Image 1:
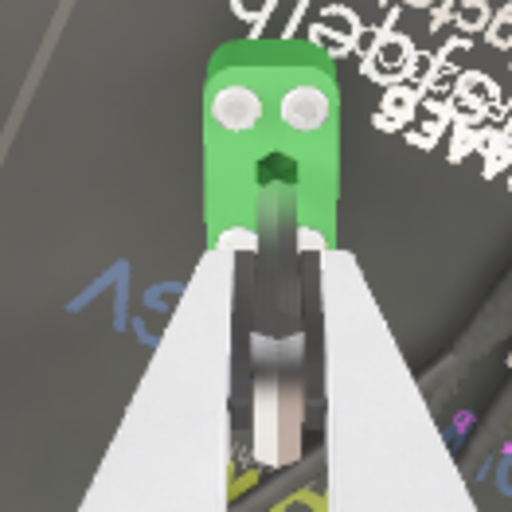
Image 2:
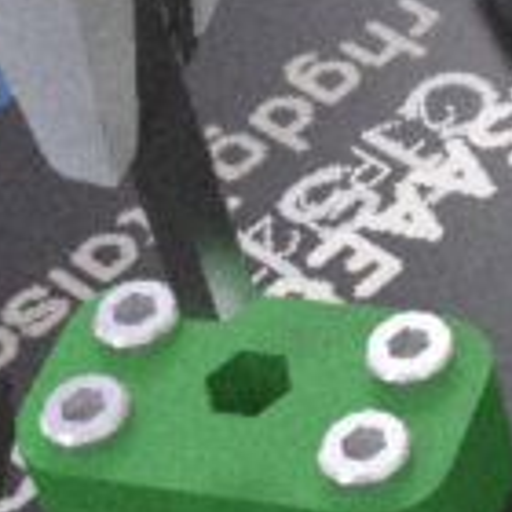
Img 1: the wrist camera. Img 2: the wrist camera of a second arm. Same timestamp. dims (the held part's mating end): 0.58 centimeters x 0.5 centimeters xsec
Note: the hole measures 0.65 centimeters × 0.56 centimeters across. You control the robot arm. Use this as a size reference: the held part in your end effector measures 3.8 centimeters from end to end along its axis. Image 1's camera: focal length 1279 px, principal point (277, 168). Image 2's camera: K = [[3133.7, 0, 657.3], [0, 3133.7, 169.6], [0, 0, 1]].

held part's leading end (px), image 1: (276, 198)
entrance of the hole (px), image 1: (277, 172)
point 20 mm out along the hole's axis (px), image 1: (276, 241)
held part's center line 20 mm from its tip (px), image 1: (277, 275)
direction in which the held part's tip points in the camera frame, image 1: [0.00, -0.41, 0.91]
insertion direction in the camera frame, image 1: [0.00, -0.41, 0.91]
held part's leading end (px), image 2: (216, 296)
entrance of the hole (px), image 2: (248, 383)
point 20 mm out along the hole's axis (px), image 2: (175, 172)
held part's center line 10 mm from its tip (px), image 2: (180, 188)
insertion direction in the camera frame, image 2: [0.14, 0.71, 0.69]
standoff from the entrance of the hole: 9 mm
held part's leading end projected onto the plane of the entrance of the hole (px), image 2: (246, 383)
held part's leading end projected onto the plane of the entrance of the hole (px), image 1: (276, 171)
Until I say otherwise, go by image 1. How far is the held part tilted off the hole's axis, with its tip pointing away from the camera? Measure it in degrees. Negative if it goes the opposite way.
0
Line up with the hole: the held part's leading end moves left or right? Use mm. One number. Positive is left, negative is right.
0
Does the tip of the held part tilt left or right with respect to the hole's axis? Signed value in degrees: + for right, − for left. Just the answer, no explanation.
0
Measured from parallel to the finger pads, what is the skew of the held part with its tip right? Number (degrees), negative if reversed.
0
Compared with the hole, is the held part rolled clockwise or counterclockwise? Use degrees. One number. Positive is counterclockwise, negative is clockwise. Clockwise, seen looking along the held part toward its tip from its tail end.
0
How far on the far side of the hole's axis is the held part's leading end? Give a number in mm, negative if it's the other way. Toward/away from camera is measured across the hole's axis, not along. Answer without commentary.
0
